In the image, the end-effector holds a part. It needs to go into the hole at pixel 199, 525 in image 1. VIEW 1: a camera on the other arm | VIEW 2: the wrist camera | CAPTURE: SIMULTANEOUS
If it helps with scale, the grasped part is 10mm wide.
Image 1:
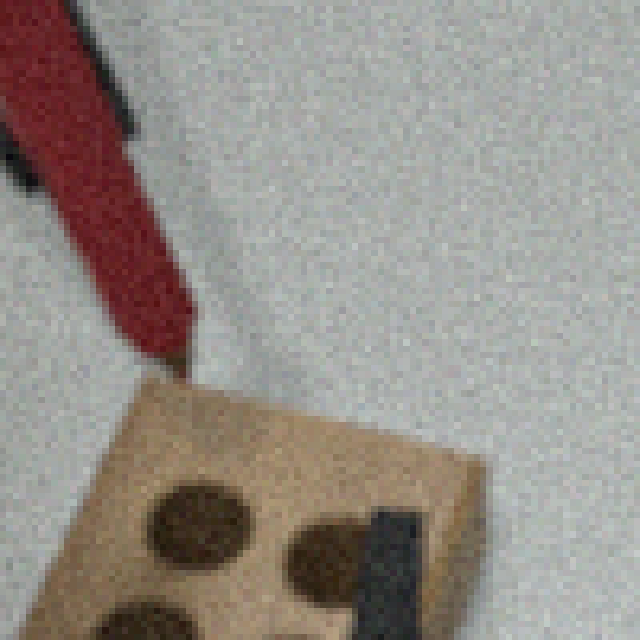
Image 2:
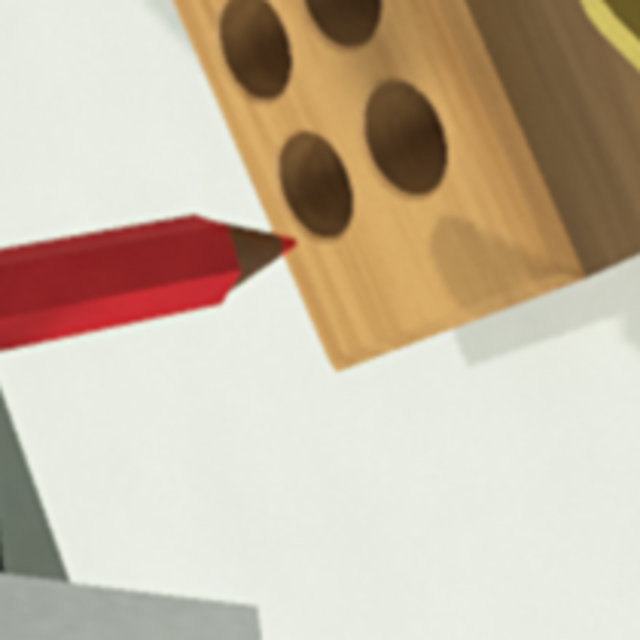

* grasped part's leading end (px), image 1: x=187, y=381
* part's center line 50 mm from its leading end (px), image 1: x=56, y=112
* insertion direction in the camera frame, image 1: [-0.02, 0.52, 0.85]
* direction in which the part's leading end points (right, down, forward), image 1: [0.14, 0.44, 0.89]
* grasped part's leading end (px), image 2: x=294, y=242
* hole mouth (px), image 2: x=401, y=139
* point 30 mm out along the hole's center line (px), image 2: x=194, y=218
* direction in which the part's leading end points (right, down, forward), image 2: [0.79, -0.17, 0.59]
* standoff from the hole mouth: 20.6 mm
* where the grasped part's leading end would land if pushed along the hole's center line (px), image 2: x=433, y=186
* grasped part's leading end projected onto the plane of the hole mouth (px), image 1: x=203, y=482
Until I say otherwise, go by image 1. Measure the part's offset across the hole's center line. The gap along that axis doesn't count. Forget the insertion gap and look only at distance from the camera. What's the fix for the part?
Move it toward the camera.
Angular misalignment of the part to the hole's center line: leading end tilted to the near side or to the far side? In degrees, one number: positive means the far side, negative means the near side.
4
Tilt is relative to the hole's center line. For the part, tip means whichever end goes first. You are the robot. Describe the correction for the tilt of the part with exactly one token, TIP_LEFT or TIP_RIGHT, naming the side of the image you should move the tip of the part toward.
TIP_LEFT
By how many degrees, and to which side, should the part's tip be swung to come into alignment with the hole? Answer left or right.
10 degrees, left
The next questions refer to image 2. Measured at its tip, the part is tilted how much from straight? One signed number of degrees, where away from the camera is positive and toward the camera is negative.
+7°
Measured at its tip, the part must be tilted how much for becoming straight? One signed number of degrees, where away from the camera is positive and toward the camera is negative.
-7°
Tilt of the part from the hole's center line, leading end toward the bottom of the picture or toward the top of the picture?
down
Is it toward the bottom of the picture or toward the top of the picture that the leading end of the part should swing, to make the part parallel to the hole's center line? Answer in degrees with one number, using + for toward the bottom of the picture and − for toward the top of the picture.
-8
